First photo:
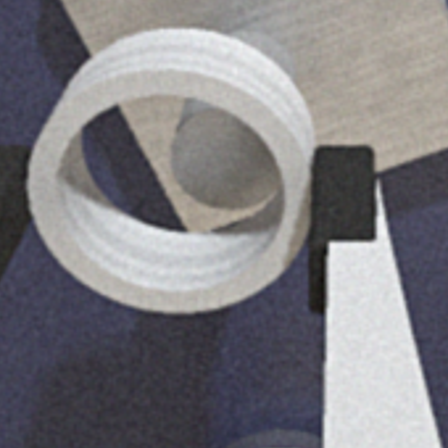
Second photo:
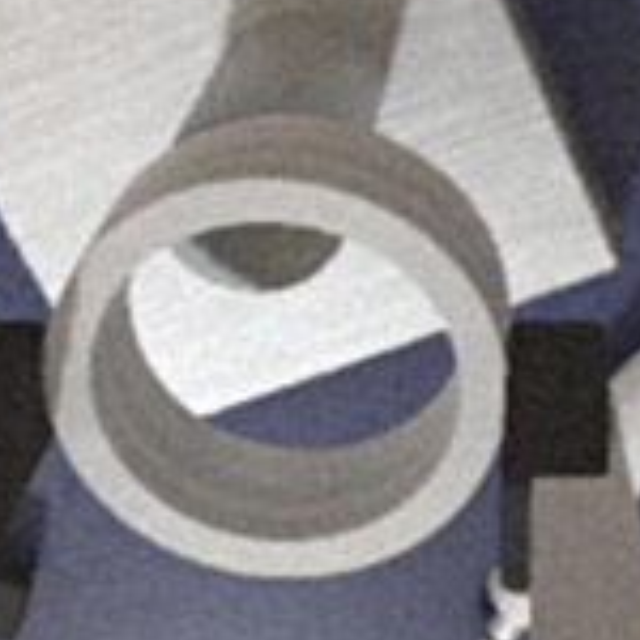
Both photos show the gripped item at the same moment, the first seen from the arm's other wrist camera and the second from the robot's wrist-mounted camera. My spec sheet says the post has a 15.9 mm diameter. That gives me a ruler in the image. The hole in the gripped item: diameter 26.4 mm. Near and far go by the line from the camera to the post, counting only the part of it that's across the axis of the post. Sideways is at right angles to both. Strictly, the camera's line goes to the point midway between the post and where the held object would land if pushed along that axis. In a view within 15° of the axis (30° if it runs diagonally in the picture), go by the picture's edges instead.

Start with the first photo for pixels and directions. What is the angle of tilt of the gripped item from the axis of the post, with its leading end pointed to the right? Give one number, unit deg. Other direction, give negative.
0
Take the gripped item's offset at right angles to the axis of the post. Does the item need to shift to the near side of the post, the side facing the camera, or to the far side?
far
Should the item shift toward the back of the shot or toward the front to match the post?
Toward the back
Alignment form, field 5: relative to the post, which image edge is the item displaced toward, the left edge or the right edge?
Left edge
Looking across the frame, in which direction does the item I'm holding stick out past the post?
To the left.
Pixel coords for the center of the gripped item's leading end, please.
(185, 145)
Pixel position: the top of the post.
(228, 159)
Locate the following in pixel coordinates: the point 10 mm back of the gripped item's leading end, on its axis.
(172, 191)
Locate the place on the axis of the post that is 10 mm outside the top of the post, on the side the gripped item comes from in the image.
(219, 203)
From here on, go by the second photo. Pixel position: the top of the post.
(251, 206)
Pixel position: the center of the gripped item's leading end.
(300, 306)
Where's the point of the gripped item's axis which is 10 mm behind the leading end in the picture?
(278, 379)
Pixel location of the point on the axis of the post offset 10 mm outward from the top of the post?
(225, 268)
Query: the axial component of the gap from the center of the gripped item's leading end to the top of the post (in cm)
0.58 cm
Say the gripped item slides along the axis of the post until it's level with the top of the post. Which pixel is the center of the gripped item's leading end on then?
(311, 269)
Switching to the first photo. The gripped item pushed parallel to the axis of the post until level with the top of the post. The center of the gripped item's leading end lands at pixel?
(192, 122)
